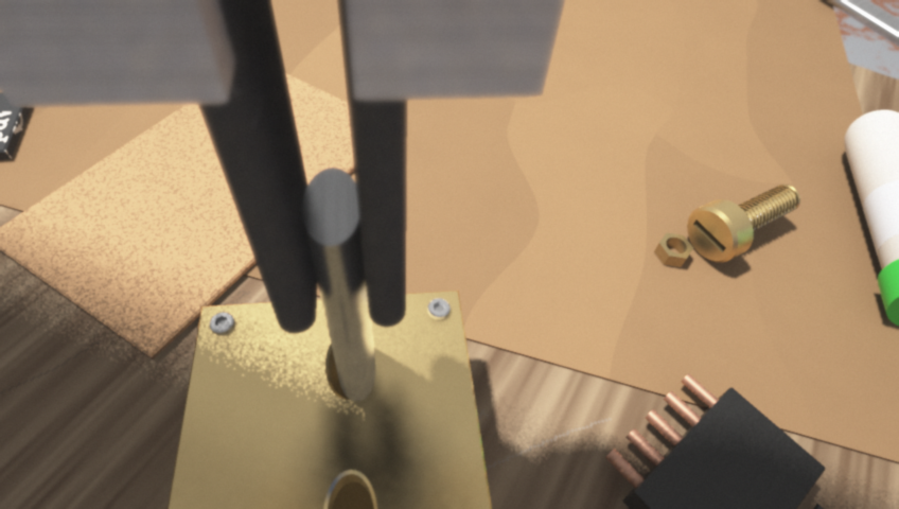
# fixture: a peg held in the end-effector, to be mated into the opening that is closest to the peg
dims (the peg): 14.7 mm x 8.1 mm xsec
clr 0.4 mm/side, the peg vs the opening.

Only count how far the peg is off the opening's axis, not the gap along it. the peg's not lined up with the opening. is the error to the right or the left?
to the right
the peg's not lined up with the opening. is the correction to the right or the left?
to the left
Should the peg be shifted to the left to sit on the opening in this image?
Yes
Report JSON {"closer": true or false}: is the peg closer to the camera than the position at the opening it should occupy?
{"closer": true}
